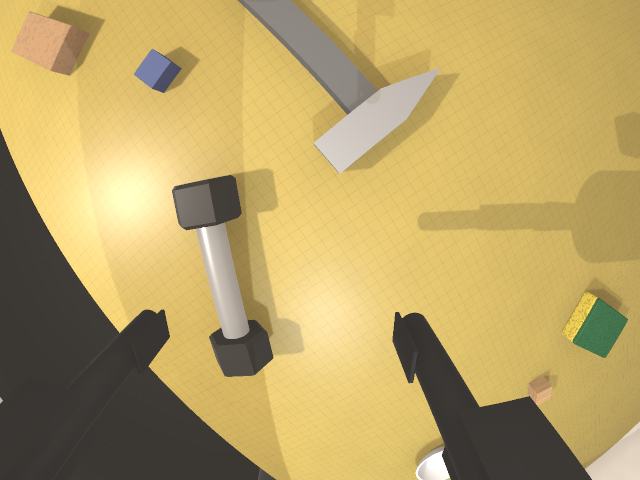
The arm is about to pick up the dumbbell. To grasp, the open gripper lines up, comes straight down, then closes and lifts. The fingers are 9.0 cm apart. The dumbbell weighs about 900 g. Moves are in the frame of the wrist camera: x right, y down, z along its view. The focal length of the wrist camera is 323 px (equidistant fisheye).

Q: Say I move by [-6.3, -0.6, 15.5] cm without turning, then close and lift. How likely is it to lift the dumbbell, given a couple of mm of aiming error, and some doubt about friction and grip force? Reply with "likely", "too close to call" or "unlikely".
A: likely

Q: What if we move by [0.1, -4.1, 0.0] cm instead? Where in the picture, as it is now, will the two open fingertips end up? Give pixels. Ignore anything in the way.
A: [166, 221] and [397, 218]

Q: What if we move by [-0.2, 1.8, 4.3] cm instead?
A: [201, 336] and [370, 339]
